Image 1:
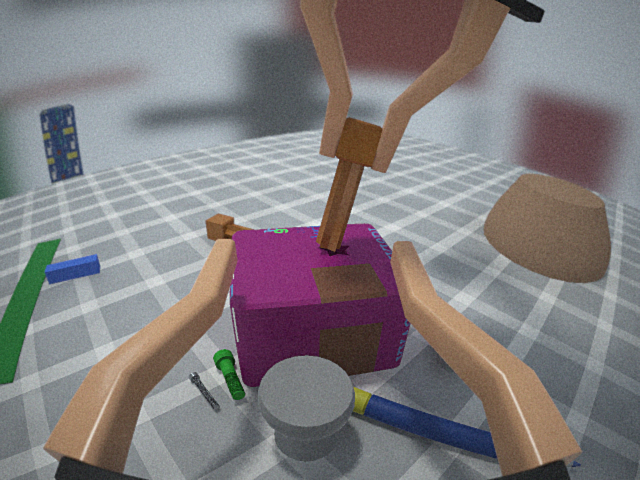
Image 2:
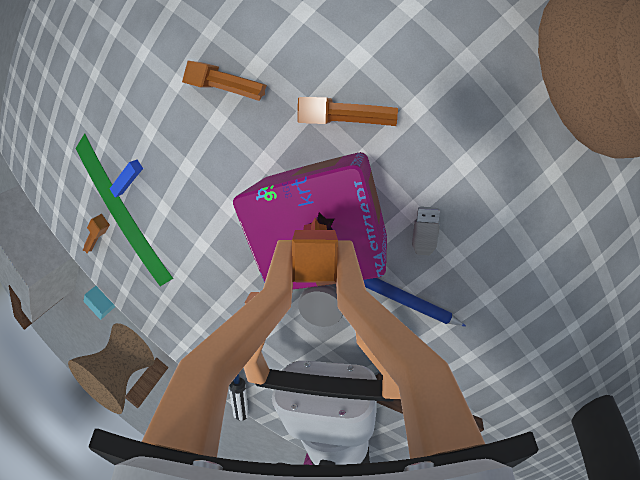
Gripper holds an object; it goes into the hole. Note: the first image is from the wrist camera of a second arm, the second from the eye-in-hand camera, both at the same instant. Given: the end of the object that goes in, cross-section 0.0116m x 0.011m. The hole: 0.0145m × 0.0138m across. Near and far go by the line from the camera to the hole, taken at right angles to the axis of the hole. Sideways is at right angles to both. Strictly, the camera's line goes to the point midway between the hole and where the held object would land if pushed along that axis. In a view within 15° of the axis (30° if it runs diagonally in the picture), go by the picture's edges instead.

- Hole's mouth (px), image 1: (335, 249)
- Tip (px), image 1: (327, 246)
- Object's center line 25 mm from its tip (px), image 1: (343, 193)
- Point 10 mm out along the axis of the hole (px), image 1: (337, 229)
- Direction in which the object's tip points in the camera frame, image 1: [-0.27, 0.92, 0.28]
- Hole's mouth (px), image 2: (323, 225)
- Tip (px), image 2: (315, 228)
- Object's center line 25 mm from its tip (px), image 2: (315, 240)
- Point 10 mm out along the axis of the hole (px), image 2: (318, 233)
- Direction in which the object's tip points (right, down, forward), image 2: [-0.01, -0.24, 0.97]
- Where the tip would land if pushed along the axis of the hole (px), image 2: (315, 227)
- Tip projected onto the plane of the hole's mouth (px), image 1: (327, 249)

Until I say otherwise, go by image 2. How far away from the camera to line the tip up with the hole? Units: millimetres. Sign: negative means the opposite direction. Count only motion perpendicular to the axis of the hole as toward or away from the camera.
-3

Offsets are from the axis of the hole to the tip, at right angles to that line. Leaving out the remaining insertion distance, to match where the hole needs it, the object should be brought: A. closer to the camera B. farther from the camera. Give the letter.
A

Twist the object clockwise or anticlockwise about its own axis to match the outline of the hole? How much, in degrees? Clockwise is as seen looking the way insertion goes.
16° anticlockwise

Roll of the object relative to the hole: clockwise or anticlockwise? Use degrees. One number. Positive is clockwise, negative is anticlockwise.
16

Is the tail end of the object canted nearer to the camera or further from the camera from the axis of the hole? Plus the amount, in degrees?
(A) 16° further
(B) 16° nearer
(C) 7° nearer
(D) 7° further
B

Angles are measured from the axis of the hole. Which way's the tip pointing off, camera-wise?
Away from the camera.

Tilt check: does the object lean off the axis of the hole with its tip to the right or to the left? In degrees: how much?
6° left

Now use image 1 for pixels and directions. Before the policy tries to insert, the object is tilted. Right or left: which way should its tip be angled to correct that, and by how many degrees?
Right, 13 degrees
